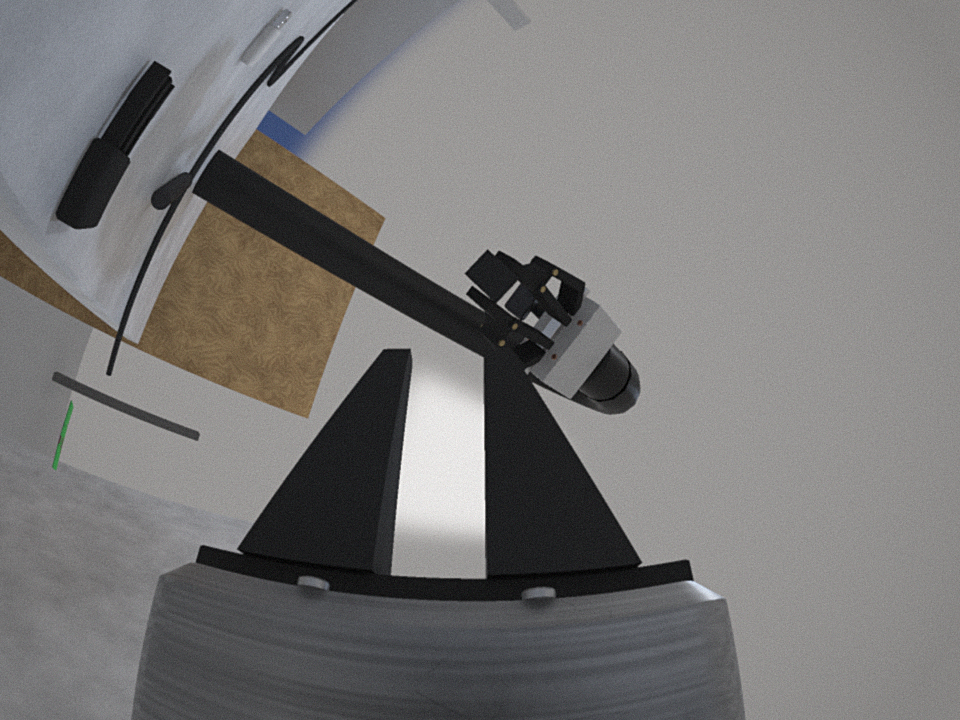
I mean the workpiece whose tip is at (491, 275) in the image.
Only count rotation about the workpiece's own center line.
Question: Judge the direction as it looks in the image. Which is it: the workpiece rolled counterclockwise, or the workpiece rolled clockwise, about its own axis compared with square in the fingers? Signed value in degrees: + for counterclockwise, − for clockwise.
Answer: -6
